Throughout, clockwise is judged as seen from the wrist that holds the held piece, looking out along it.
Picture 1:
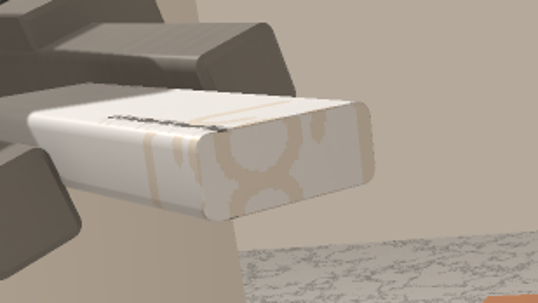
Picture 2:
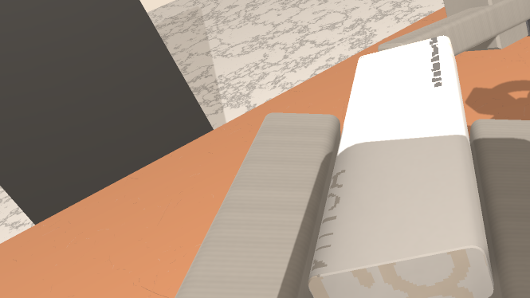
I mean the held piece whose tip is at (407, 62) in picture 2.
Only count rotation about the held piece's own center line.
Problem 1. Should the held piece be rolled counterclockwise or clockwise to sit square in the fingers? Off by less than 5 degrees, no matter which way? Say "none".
clockwise

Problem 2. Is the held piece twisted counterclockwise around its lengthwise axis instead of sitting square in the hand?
yes
